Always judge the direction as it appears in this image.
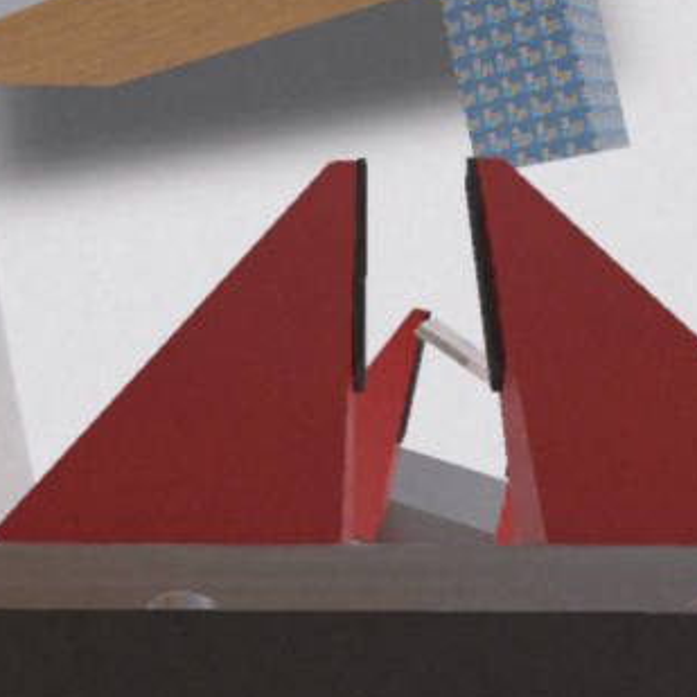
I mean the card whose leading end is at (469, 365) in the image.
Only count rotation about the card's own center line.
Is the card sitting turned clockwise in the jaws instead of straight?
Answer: Yes
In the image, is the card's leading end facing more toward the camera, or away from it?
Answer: Toward
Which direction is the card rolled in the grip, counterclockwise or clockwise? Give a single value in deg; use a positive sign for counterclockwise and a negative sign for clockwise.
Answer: -20
